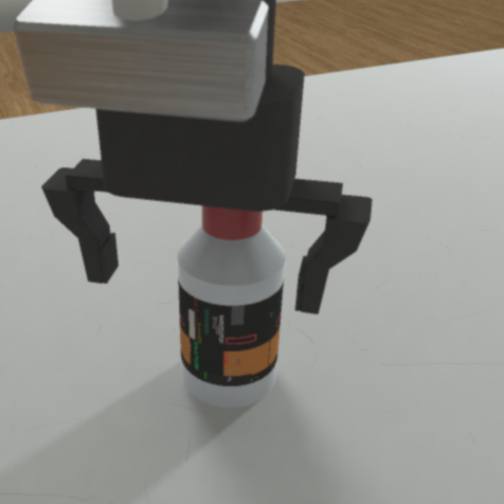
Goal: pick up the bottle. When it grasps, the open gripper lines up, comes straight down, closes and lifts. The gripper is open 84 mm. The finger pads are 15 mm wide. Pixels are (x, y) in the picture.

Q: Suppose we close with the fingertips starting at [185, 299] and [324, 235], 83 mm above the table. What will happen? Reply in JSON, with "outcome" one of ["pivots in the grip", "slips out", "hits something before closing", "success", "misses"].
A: {"outcome": "slips out"}
